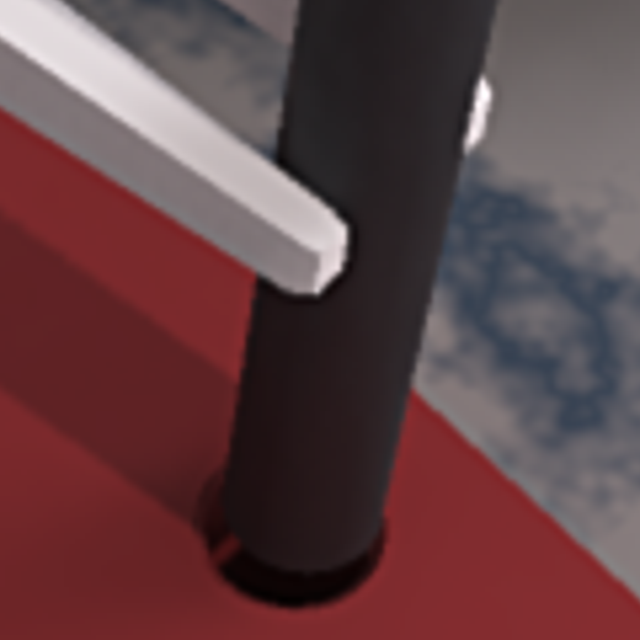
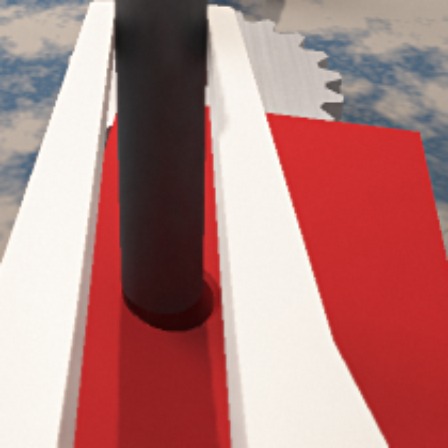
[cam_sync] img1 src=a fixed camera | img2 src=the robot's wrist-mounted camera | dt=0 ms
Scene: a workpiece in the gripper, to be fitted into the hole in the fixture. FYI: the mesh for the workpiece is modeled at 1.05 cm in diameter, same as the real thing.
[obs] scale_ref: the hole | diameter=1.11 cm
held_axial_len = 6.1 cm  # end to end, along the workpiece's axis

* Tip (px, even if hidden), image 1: (302, 505)
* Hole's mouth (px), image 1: (289, 526)
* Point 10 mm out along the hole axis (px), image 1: (301, 445)
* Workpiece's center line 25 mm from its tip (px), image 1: (343, 285)
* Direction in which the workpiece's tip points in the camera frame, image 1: [-0.08, 0.62, 0.78]
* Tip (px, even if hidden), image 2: (161, 284)
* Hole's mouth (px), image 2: (170, 291)
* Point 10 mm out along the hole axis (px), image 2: (172, 229)
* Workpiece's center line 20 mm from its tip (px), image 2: (161, 154)
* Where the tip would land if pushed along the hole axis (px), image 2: (161, 291)
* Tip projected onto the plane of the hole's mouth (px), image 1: (300, 514)
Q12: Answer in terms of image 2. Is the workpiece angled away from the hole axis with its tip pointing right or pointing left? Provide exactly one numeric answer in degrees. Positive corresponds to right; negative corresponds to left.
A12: 1
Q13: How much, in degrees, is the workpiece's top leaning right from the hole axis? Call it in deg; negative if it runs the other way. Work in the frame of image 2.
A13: -1
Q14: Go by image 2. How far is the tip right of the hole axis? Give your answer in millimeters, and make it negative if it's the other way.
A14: -1.1
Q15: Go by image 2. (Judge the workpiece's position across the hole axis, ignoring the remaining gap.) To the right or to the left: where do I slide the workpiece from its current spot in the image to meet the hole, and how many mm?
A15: To the right, 1.1 mm
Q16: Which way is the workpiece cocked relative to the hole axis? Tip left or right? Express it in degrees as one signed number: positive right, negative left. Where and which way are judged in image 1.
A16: -1
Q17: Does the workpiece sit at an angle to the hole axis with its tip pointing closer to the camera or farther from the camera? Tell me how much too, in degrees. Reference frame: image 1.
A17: 1° closer
